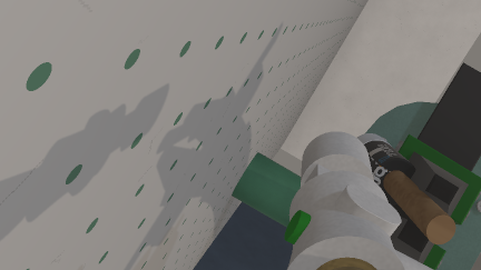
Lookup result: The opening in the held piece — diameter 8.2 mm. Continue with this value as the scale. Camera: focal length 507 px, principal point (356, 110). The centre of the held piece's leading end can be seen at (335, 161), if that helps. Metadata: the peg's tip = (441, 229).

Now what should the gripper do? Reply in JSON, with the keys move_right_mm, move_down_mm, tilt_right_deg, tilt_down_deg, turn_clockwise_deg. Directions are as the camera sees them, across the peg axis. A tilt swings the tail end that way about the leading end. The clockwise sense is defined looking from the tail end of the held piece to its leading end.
{"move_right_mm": 26.1, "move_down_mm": 19.7, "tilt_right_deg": 10, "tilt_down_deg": -9, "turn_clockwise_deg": 0}
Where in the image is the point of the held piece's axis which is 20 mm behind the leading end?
(339, 211)
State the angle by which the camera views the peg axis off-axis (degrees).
34.3
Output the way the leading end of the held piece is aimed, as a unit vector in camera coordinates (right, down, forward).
[-0.07, -0.35, 0.93]
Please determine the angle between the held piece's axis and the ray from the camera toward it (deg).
26.6
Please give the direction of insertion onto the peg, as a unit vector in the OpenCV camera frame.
[-0.25, -0.20, 0.95]
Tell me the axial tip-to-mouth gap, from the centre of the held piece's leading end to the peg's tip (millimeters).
1.8
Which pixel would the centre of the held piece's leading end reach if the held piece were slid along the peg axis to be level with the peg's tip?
(333, 159)
